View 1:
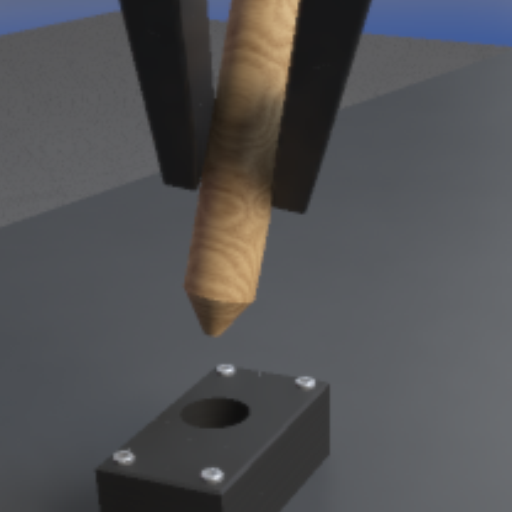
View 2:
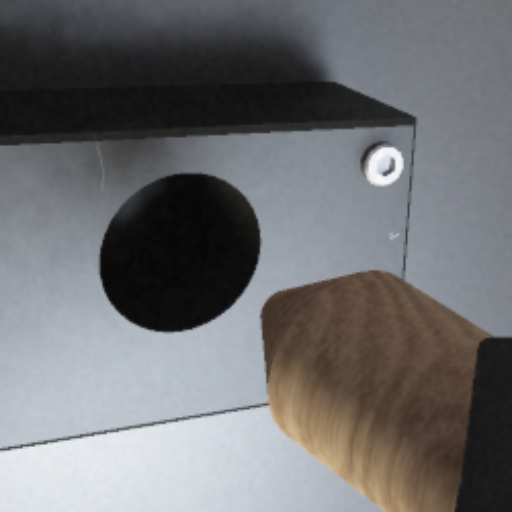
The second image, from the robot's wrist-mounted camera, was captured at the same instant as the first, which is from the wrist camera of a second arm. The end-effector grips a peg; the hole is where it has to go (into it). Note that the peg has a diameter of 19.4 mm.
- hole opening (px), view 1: [215, 412]

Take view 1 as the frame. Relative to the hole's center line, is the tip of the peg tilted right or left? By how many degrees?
13° left
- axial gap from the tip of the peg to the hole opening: 23.0 mm
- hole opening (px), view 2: [182, 253]
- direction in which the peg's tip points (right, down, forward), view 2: [-0.73, -0.35, 0.58]
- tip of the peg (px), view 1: [211, 334]
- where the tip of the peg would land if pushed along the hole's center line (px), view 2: [195, 247]

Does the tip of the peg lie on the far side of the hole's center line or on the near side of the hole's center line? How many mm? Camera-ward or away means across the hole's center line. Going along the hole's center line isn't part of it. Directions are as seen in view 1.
1.7 mm to the far side
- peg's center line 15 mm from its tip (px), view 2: [367, 372]
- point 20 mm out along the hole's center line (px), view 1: [211, 346]
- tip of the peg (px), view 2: [278, 309]
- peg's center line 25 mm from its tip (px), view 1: [227, 242]

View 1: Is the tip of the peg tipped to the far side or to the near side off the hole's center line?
near side

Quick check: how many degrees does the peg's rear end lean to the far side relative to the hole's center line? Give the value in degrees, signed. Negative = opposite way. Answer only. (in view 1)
7
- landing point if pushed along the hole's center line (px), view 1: [216, 410]
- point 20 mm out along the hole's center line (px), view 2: [252, 307]
